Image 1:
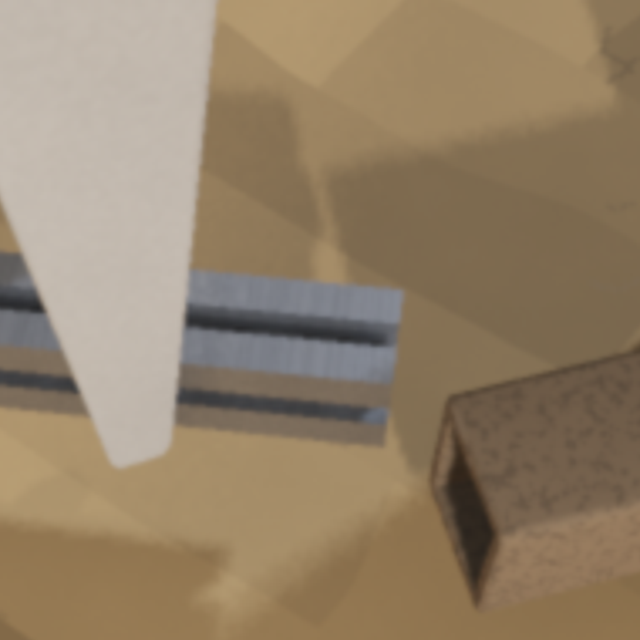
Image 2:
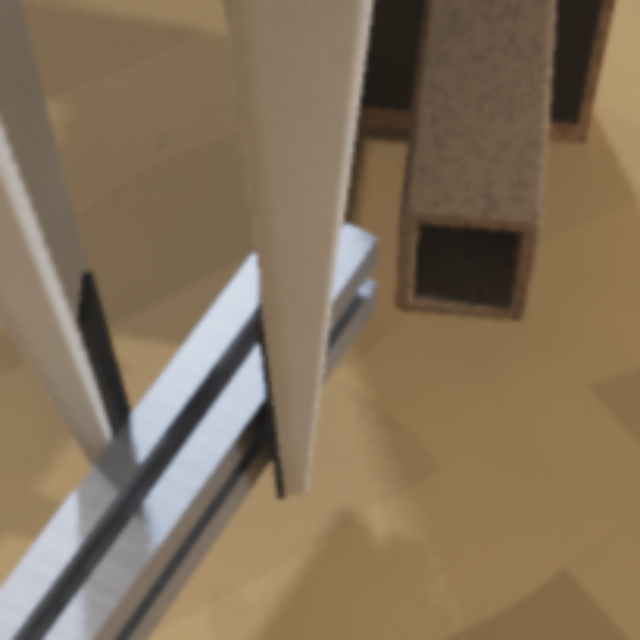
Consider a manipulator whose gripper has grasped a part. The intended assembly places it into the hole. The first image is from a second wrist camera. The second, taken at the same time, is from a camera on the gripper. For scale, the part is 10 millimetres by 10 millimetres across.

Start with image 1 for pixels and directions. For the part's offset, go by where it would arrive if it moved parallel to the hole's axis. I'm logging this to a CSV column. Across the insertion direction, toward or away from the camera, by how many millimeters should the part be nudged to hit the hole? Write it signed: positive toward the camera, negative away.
4.7

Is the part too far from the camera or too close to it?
Too far from the camera, by 4.7 mm.

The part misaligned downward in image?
No

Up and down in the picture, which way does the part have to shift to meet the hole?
Down

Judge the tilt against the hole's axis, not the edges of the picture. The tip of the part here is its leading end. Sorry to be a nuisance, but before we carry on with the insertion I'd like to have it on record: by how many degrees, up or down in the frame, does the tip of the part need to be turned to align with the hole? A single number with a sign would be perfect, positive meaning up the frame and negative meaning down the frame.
+19.5°

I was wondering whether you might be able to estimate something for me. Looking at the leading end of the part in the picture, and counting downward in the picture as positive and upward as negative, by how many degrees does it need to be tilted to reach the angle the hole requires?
-19.5°

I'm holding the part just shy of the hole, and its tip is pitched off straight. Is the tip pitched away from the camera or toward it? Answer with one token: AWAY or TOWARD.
TOWARD

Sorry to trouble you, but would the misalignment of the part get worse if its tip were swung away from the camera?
No

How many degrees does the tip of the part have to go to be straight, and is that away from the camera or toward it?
12.5°, away from the camera
